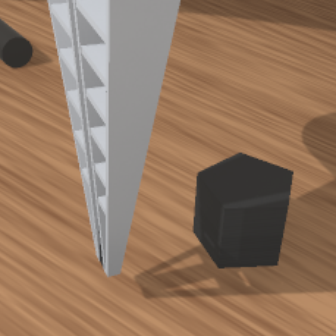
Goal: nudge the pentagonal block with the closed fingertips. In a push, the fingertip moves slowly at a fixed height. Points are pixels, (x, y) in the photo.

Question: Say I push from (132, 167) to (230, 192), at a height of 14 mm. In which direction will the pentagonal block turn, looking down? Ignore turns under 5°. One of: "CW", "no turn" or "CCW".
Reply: CW
